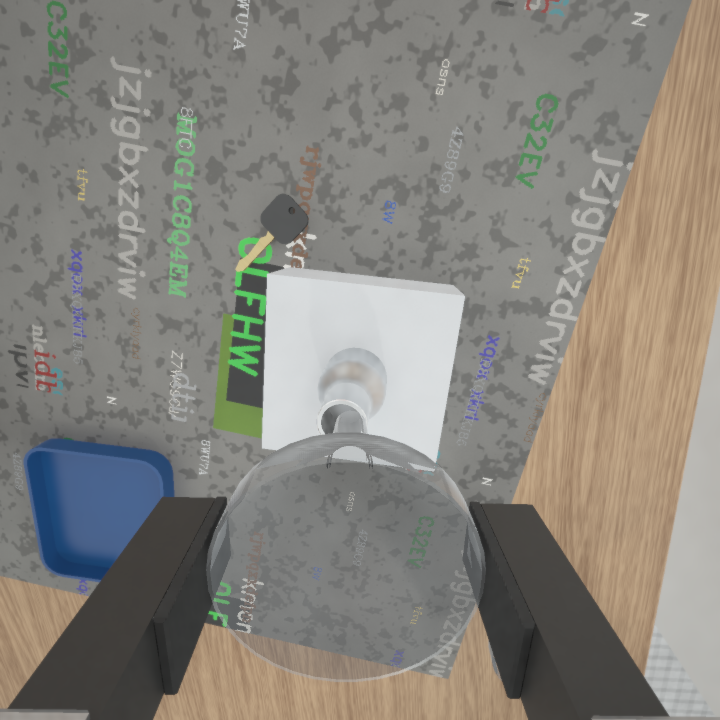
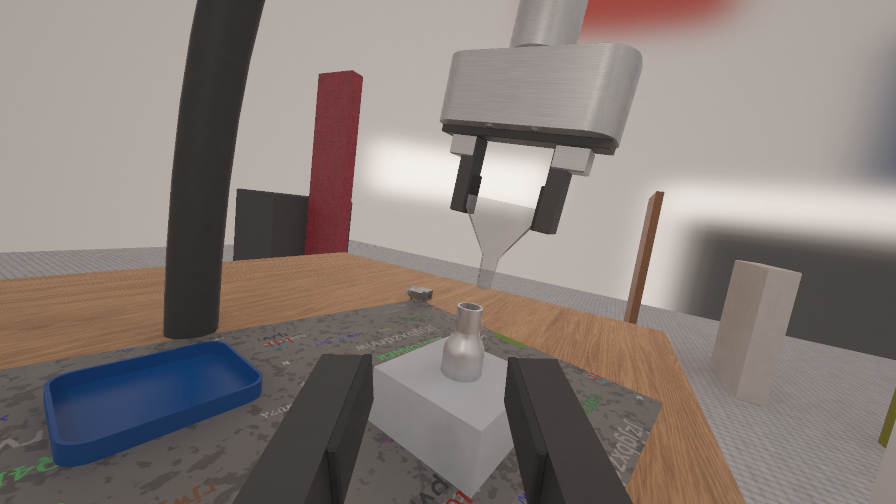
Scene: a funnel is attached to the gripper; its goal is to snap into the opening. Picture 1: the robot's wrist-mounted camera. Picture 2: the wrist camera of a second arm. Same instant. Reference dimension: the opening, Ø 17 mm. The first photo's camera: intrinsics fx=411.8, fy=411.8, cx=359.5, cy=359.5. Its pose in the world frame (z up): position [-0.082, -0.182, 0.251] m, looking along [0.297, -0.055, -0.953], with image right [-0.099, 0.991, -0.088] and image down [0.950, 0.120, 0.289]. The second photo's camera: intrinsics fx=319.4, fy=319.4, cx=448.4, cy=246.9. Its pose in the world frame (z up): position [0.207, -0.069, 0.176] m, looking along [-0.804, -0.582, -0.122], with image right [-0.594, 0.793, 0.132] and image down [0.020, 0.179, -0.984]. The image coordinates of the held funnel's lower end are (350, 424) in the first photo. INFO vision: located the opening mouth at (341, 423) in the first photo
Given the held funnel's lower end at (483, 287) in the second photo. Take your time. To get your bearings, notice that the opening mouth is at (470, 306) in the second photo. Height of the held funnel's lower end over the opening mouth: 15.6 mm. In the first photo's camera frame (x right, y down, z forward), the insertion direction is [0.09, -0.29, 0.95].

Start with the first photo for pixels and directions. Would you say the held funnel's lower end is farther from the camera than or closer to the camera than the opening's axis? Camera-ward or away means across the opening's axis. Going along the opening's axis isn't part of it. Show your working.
The first photo: tip at (350, 424), opening at (341, 423)
The second photo: tip at (483, 287), opening at (470, 306)
Let g be the gap along the axis, d the offset away from the first photo's camera, and s the offset to the right in the first photo
s ≈ 3.4 mm
In the first photo it looks -0.5 mm out along the axis: 0.45 g + 0.89 d - 0.02 s = -0.5
In the second photo it looks 16.1 mm out along the axis: 0.96 g - 0.22 d - 0.18 s = 16.1
Solving: g = 15.5 mm, d = -8.3 mm
So: Closer
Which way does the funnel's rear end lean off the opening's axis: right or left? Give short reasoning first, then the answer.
Tip at (350, 424)
50 mm back along its center line: (348, 516)
If it were straight, that would be at (328, 514)
The difference has a component of 19.5 px right
At about 4.08 px/mm, that's 19.5 / 4.08 = 4.8 mm
Its rear end leans asin(4.8 / 50) = 6° that way, so its tip points left
So: Right
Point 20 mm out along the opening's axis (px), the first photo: (334, 448)
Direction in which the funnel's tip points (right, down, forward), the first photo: [-0.01, -0.30, 0.96]
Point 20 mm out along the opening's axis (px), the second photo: (473, 282)
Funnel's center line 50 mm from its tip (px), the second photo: (497, 227)
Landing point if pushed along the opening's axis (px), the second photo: (480, 306)
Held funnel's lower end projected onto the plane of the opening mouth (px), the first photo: (355, 407)
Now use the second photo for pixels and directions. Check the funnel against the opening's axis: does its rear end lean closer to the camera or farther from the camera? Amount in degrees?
Closer, 3 deg
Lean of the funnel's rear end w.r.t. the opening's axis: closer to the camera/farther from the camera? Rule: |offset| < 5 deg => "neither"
neither
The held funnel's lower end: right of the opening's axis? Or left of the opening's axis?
Right
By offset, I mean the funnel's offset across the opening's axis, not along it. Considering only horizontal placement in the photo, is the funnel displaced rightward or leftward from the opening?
It's displaced rightward.
